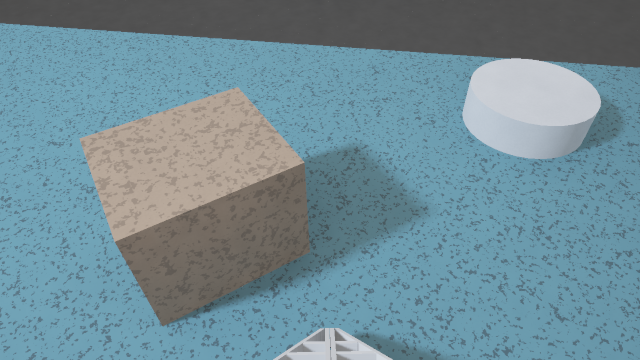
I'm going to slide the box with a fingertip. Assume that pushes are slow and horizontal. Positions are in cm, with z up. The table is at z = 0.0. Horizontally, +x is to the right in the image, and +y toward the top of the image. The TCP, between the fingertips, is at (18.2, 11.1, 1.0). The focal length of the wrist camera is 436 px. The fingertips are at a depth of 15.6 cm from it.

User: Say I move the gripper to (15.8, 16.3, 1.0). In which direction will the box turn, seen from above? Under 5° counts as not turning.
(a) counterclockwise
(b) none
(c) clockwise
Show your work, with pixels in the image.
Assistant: The push goes from (329, 336) to (273, 226).
In the image, it goes mostly up.
The center of mass is at (202, 199). Projected to the push's height, it's at (210, 225).
The push's line passes right of the center of mass.
Pushing up, right of the center of mass, turns it counterclockwise.
Answer: a
